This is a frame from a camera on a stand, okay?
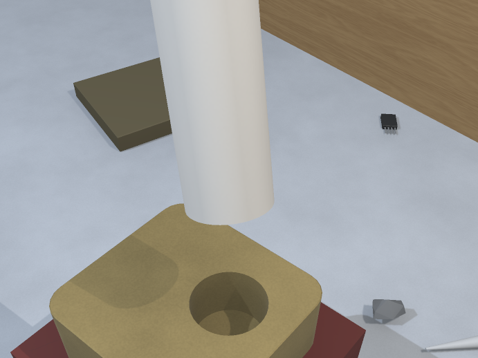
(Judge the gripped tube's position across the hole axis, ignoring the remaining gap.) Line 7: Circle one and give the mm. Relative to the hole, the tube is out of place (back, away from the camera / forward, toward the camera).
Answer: Forward, toward the camera, 1.4 mm
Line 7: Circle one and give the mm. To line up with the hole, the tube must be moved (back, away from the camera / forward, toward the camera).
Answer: Back, away from the camera, 1.4 mm
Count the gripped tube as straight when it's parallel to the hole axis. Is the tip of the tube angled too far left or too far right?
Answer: Too far right
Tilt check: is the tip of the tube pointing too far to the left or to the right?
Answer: right
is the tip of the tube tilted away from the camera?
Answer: no
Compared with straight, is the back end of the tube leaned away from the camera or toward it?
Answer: Away from the camera
